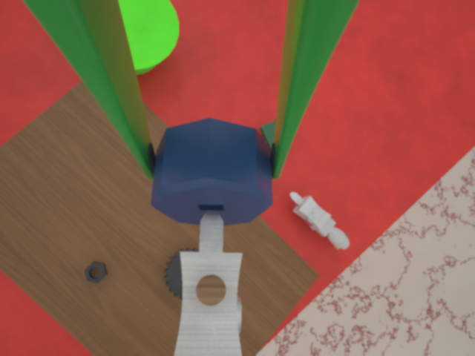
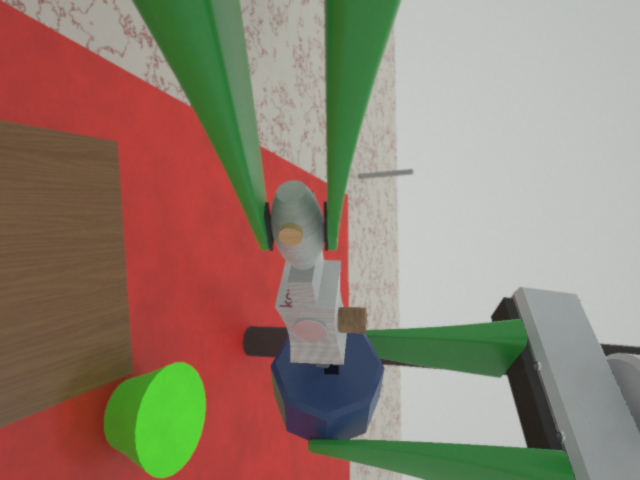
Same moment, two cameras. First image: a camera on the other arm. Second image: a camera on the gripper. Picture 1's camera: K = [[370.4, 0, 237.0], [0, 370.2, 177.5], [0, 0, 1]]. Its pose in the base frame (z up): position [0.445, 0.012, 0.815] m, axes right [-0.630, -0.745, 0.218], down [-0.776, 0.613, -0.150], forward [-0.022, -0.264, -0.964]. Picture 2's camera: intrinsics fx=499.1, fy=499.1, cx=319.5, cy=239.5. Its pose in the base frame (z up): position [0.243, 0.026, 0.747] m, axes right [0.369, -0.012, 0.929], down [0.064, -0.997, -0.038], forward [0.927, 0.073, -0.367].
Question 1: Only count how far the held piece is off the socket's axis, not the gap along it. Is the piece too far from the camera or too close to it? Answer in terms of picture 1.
Too far from the camera, by 3 mm.

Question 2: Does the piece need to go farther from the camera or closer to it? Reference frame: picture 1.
Closer to the camera, by 3 mm.

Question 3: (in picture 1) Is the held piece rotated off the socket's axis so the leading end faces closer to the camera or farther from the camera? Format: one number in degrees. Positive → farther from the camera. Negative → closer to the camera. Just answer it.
-7

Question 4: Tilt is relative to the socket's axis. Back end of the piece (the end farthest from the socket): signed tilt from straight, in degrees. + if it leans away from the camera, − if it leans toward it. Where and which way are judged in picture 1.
7°
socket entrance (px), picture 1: [211, 208]
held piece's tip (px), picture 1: [212, 211]
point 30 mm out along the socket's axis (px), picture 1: [208, 288]
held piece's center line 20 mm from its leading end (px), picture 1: [210, 263]
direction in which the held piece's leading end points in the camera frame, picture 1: [0.01, -0.95, 0.33]
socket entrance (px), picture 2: [331, 363]
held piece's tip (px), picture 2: [325, 363]
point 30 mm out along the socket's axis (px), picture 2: [332, 319]
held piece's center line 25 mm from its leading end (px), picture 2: [317, 327]
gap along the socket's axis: 0 mm
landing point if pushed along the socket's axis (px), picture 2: [325, 364]
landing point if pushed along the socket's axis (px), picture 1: [212, 210]

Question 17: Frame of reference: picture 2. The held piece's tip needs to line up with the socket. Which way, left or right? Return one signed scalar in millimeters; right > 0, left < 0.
+3

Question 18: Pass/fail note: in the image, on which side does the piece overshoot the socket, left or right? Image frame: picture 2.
Left

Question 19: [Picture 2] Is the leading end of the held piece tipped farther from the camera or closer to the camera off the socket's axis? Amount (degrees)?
0°
